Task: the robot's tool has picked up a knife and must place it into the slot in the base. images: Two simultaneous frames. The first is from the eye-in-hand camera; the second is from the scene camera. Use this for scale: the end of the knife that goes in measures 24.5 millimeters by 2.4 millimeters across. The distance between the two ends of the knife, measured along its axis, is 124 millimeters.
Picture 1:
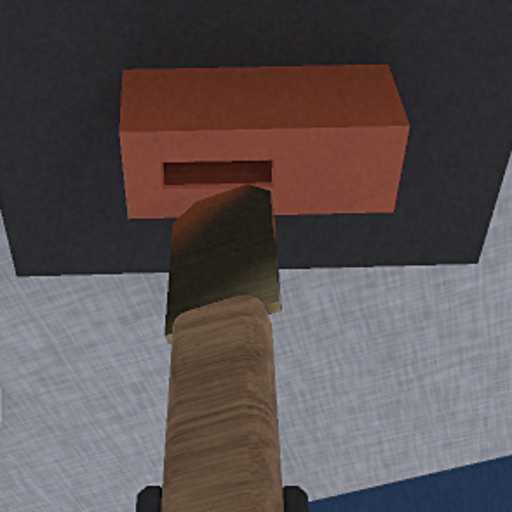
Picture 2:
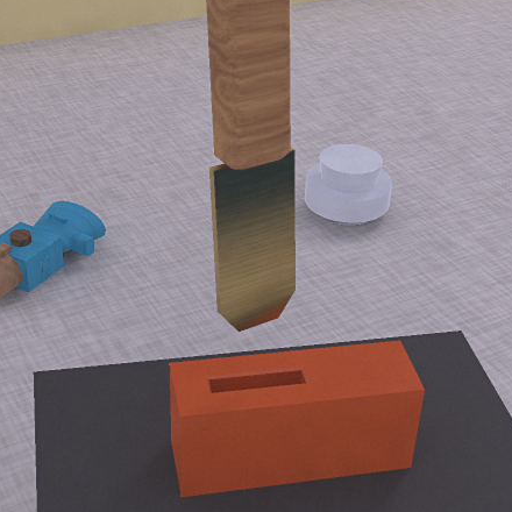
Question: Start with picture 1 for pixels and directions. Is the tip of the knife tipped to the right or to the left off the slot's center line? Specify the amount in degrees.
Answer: right, 2°
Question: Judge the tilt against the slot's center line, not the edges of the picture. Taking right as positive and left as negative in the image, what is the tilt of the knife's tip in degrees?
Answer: 2°
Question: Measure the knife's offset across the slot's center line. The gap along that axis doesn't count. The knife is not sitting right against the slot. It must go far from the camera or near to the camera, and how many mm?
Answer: Far from the camera, by 5 mm.
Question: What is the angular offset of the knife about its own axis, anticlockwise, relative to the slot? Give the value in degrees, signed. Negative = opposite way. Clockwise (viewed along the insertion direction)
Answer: 20
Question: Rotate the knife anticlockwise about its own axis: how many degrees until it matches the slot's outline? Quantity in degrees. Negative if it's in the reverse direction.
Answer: -20
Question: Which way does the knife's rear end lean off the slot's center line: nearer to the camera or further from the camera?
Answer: nearer
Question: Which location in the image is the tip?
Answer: (222,195)
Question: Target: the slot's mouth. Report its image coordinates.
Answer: (217,174)
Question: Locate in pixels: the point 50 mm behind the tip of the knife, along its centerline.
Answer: (222,317)
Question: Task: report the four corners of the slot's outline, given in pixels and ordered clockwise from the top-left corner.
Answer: (162,164), (272,161), (271,184), (164,186)
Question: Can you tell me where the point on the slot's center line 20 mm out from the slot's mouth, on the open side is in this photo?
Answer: (221,219)
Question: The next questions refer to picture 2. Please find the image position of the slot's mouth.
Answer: (257,379)
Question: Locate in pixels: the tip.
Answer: (257,324)
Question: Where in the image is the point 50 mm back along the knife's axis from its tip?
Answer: (253,165)
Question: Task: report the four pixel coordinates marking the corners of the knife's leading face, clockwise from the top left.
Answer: (236,330), (276,316), (278,318), (238,332)
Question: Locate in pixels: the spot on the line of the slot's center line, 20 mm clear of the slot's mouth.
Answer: (260,325)
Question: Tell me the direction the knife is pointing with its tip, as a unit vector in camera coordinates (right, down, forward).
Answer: [-0.01, 0.84, 0.55]
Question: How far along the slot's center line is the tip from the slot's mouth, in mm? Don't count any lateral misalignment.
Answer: 17 mm
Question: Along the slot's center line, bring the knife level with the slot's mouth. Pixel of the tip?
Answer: (255,369)
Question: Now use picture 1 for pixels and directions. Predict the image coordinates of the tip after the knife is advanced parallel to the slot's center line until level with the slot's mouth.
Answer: (219,157)
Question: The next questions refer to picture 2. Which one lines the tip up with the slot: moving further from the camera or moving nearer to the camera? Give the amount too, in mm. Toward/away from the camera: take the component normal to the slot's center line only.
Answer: nearer, 5 mm
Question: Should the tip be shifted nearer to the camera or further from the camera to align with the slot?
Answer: nearer
